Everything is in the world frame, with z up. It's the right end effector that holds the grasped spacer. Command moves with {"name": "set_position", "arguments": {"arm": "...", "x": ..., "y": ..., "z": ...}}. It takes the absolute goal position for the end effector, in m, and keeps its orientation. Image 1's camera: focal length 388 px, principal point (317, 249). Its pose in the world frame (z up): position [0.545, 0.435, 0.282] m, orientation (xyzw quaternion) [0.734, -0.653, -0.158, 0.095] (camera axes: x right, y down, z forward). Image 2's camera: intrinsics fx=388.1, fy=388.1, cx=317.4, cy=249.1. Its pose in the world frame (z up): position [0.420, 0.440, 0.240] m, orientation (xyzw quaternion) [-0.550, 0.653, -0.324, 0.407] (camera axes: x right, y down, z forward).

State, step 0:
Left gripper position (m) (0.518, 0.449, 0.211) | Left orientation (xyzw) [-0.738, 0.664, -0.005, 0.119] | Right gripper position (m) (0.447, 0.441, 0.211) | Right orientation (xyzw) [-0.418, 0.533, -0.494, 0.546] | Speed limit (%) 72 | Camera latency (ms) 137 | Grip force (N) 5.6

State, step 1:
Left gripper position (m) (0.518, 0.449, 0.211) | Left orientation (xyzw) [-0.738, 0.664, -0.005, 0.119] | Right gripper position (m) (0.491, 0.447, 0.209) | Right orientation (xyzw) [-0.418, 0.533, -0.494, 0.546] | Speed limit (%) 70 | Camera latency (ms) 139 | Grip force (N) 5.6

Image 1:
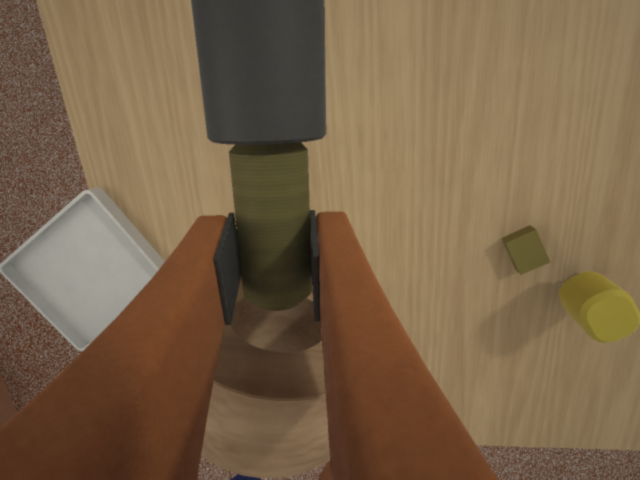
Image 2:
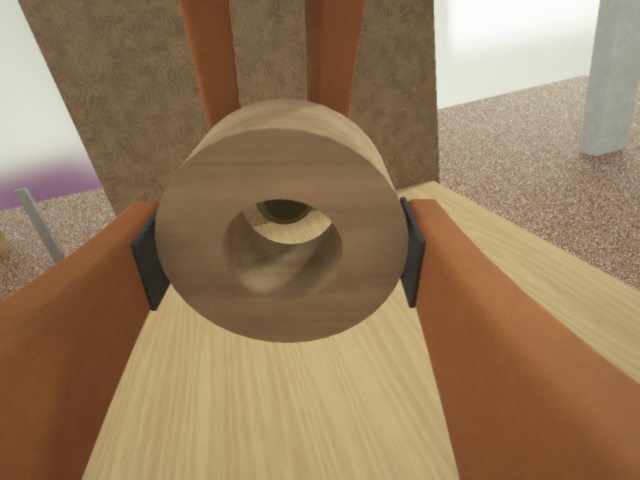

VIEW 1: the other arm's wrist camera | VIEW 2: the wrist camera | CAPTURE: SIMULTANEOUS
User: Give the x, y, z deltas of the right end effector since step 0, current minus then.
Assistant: (0.044, 0.006, -0.002)
